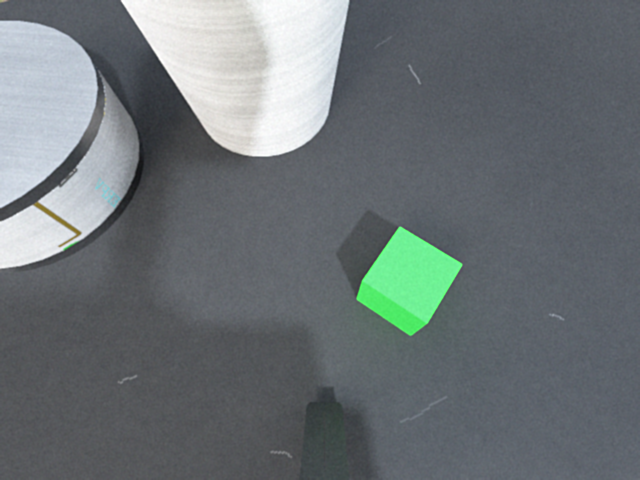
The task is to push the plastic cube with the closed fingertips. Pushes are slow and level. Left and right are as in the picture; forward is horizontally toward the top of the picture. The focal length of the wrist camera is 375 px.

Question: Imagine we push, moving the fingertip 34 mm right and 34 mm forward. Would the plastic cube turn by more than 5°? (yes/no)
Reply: yes

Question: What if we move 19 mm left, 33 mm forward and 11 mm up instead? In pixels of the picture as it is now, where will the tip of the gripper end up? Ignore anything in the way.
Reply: (263, 292)
